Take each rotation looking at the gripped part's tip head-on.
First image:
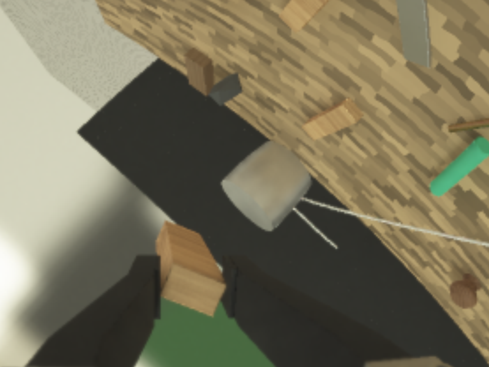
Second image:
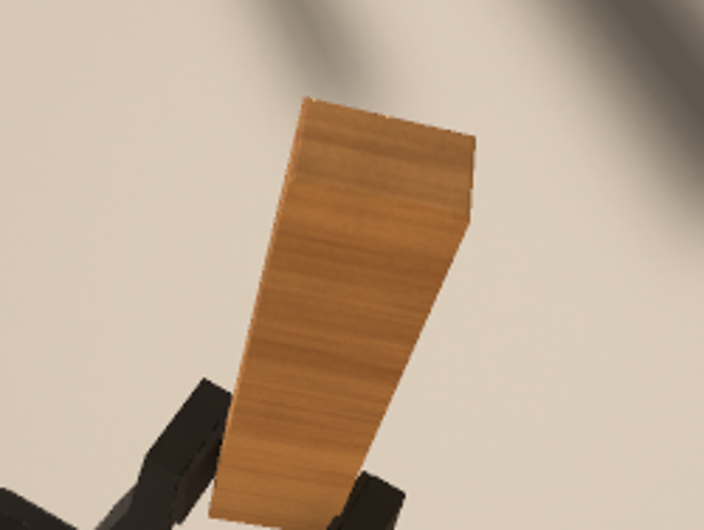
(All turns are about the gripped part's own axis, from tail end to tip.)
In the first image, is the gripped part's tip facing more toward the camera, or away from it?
away
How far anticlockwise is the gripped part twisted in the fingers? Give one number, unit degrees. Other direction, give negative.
+22
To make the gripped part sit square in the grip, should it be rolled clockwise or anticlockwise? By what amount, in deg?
22 degrees clockwise
